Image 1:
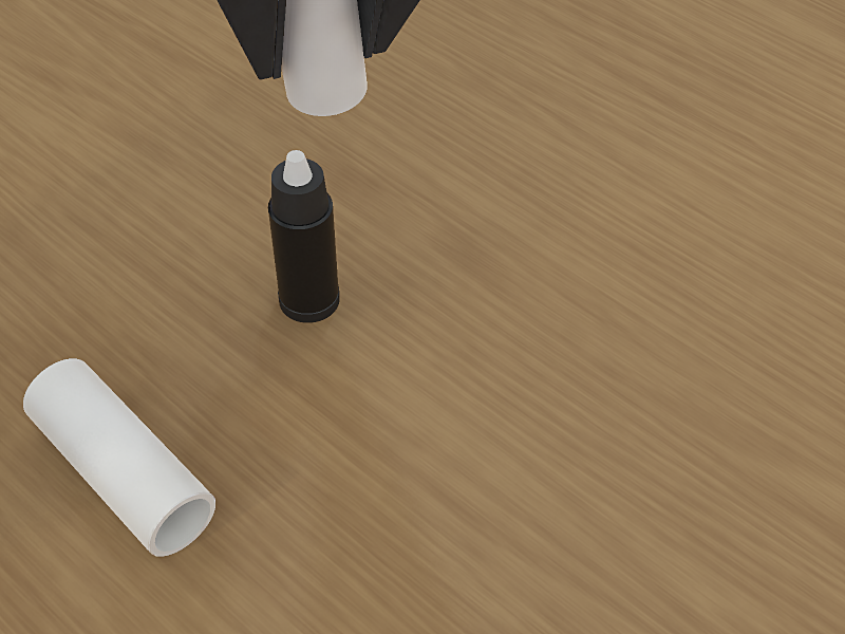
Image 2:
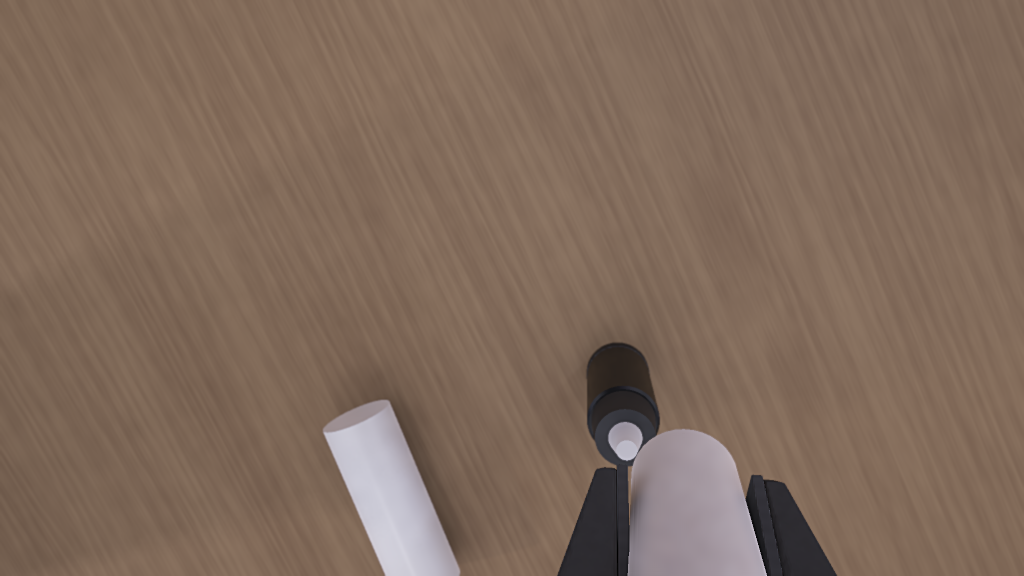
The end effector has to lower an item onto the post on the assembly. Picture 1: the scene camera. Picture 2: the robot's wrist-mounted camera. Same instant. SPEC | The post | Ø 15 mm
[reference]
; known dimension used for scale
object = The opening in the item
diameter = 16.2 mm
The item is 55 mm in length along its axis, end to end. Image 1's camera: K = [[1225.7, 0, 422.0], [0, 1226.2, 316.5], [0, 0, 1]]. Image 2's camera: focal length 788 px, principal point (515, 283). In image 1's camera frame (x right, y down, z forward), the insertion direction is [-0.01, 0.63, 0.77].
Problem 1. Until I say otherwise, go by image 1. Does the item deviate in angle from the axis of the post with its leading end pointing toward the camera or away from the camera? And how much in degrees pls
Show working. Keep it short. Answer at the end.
If it were straight, the item would be seen about 50° from end-on
It's seen about 49° from end-on
Its rear end leans 50 - 49 = 1° toward the camera, so its leading end points away from the camera
Answer: Away, 1 deg

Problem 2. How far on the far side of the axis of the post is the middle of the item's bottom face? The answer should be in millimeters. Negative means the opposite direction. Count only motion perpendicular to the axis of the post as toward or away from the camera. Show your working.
Image 1: leading end at (326, 89), post at (295, 156)
Image 2: leading end at (684, 478), post at (626, 450)
Let g be the gap along the axis, d the offset away from image 1's camera, and s the offset to the right in image 1
s ≈ 9.0 mm
In image 1 it looks 15.5 mm out along the axis: 0.73 g + 0.68 d - 0.01 s = 15.5
In image 2 it looks 6.1 mm out along the axis: 0.39 g - 0.84 d + 0.37 s = 6.1
Solving: g = 17.1 mm, d = 4.6 mm
Answer: 4.6

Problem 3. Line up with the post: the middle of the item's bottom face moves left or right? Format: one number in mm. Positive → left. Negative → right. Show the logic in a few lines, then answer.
Leading end at (326, 89), post at (295, 156)
Gap along the axis ≈ 17.2 mm
Pushed straight on, it lands at (330, 141)
Its miss has a component of 35.7 px right
Scale that way ≈ 3.95 px/mm
Offset = 35.7 / 3.95 = 9.0 mm
Answer: 9.0

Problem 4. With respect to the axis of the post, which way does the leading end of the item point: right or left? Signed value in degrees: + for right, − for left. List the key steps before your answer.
Leading end at (326, 89)
20 mm back along its center line: (316, 23)
If it were straight, that would be at (322, 22)
The difference has a component of 5.8 px left
At about 4.33 px/mm, that's 5.8 / 4.33 = 1.3 mm
Its rear end leans asin(1.3 / 20) = 4° that way, so its leading end points right
Answer: 4
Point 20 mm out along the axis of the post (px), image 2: (631, 492)
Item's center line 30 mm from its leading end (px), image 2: (693, 559)
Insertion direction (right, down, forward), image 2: [0.09, -0.19, 0.98]
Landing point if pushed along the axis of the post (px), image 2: (674, 443)

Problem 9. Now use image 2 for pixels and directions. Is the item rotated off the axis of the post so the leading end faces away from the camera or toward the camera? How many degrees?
Away, 1 deg
